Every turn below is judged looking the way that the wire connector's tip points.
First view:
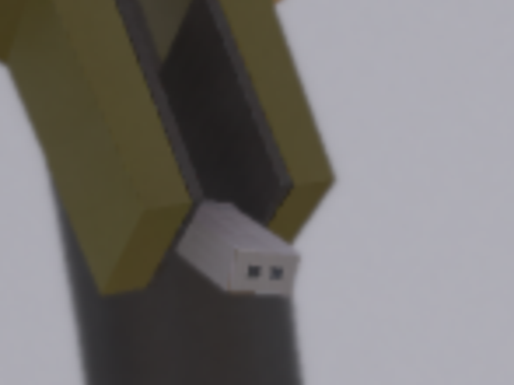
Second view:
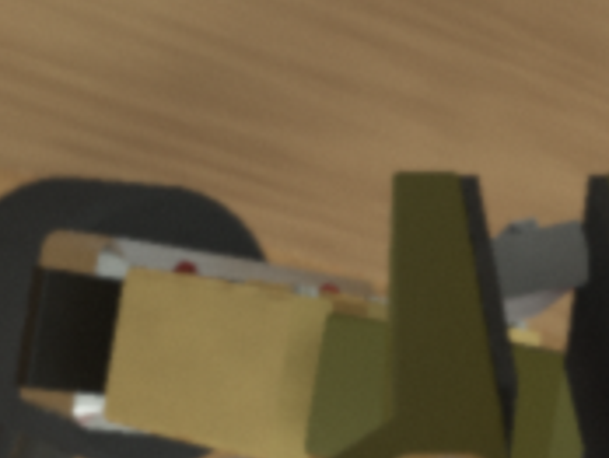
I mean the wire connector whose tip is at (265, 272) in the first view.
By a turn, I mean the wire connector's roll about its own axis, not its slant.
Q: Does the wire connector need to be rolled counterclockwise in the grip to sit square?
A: No
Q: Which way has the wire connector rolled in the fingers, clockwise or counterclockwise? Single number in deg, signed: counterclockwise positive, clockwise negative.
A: +14
